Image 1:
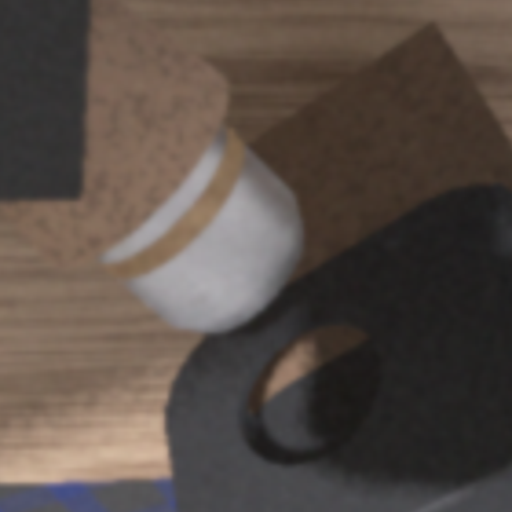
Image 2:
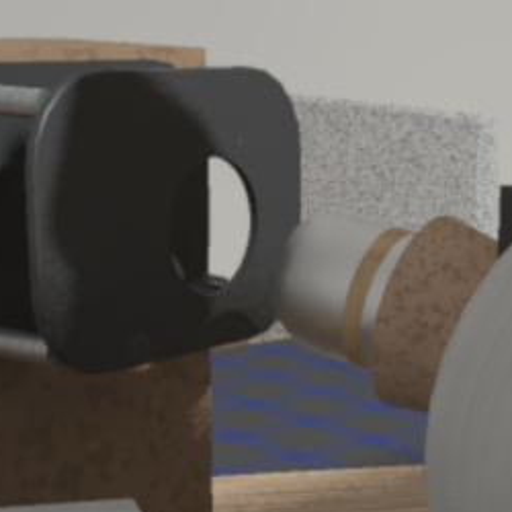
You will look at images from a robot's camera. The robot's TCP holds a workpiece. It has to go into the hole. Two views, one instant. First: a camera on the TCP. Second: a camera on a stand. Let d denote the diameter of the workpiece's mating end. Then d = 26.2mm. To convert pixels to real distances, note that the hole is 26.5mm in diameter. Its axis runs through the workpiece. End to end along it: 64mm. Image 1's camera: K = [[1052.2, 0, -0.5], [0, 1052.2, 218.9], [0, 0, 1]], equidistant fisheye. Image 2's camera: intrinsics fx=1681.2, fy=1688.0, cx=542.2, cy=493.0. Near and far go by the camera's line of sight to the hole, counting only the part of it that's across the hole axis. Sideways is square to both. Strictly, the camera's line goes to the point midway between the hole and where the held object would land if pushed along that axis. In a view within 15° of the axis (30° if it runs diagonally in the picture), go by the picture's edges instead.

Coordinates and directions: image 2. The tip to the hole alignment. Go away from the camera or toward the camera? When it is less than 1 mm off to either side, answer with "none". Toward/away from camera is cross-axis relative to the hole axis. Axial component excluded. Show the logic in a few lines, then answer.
Image 2: tip at (305, 270), hole at (215, 227)
Image 1: tip at (245, 272), hole at (307, 390)
Let g be the gap along the axis, d the offset away from image 2's camera, and s the offset downward in image 2
s ≈ 5.9 mm
In image 2 it looks 17.0 mm out along the axis: 0.77 g + 0.63 d - 0.01 s = 17.0
In image 1 it looks -6.4 mm across the axis (down is positive): 0.82 d - 0.57 s = -6.4
Solving: g = 25.2 mm, d = -3.7 mm
=> Away
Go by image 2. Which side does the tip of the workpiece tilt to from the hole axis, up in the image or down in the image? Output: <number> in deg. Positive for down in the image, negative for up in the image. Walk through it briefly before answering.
Tip at (305, 270)
30 mm back along its center line: (448, 321)
If it were straight, that would be at (443, 290)
The difference has a component of 30.6 px down in the image
At about 5.68 px/mm, that's 30.6 / 5.68 = 5.4 mm
Its back end leans asin(5.4 / 30) = 10° that way, so its tip points up in the image
=> -10
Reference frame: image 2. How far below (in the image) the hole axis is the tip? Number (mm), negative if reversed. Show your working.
Tip at (305, 270), hole at (215, 227)
Gap along the axis ≈ 25.0 mm
Pushed straight in, it lands at (199, 256)
Its miss has a component of 30.9 px down in the image
Scale that way ≈ 5.27 px/mm
Offset = 30.9 / 5.27 = 5.9 mm
=> 5.9
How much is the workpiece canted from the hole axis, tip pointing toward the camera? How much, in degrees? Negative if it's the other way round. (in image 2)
8
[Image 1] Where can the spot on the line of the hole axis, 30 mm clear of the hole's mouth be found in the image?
(206, 295)
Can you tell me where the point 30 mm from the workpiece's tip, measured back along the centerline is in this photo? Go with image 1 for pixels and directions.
(104, 140)
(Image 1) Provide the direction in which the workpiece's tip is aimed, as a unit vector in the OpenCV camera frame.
[0.73, 0.62, 0.29]
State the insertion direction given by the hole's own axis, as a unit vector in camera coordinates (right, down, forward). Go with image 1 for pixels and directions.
[0.67, 0.56, 0.50]
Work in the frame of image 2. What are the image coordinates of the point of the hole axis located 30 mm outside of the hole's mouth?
(342, 243)
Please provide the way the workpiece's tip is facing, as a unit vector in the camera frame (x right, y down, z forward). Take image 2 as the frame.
[-0.89, -0.34, 0.30]
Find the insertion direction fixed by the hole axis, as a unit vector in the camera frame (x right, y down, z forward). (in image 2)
[-0.87, -0.17, 0.46]
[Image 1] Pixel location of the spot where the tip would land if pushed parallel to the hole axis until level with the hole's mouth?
(325, 353)
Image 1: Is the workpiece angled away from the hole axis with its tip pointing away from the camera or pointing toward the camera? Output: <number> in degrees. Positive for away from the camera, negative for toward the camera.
-13
